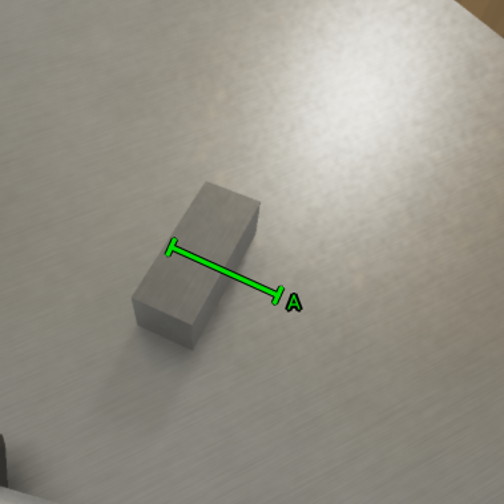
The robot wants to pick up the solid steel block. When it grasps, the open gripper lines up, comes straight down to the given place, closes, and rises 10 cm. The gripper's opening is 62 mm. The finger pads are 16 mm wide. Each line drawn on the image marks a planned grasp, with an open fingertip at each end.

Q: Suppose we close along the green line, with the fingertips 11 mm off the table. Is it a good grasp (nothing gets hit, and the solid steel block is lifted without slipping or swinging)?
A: Yes.
